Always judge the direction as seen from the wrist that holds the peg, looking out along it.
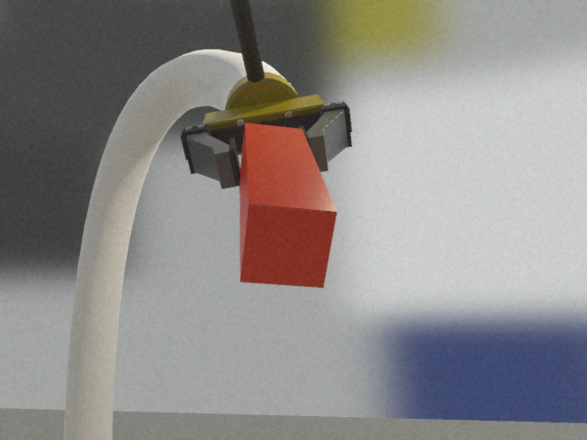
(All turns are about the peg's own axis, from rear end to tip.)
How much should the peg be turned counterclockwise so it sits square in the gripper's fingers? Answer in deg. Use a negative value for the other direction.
-16.3
